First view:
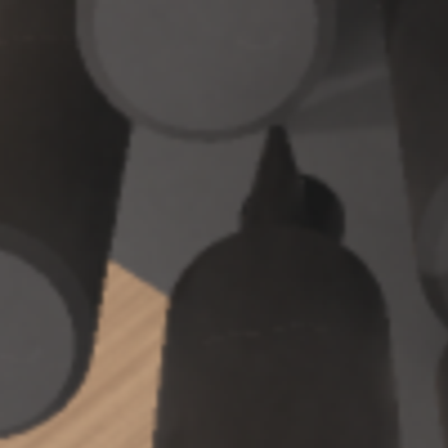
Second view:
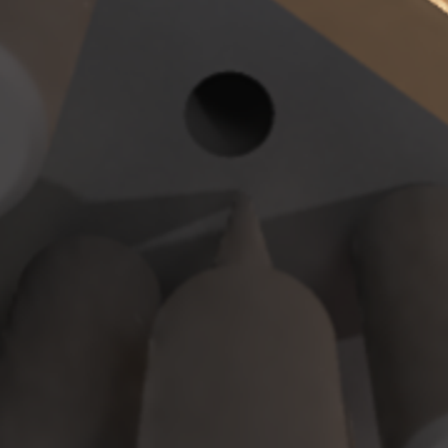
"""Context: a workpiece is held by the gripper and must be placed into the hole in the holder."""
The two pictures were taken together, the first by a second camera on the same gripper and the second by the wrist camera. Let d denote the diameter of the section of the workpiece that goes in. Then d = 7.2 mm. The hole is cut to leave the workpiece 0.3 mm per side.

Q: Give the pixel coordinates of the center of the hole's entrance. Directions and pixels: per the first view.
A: (292, 222)

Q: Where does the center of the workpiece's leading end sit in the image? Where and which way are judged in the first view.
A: (277, 134)

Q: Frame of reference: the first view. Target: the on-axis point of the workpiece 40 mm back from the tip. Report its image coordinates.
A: (277, 393)

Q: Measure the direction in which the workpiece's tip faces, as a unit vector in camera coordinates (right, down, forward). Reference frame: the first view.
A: [0.00, -0.37, 0.93]

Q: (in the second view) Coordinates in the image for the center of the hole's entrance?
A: (229, 114)

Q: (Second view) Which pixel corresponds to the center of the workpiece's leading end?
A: (242, 199)

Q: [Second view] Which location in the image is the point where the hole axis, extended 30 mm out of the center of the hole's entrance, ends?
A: (226, 237)

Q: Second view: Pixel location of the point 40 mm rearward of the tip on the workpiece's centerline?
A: (242, 400)

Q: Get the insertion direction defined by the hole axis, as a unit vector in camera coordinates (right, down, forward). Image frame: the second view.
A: [0.00, -0.36, 0.93]

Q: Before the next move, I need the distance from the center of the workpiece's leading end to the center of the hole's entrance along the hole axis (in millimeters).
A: 1.3 mm

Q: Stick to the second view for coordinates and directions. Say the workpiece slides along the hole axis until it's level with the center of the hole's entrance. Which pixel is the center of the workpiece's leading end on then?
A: (242, 194)

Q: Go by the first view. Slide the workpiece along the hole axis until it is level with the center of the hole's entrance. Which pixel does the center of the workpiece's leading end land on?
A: (277, 128)

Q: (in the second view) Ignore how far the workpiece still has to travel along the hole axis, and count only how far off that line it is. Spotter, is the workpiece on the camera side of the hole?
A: No

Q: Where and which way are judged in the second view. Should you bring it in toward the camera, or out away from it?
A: In toward the camera

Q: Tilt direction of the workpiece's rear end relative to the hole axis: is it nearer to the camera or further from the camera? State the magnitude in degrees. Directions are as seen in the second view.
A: 0°

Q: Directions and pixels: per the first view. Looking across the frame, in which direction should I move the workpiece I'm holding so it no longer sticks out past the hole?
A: To the right.
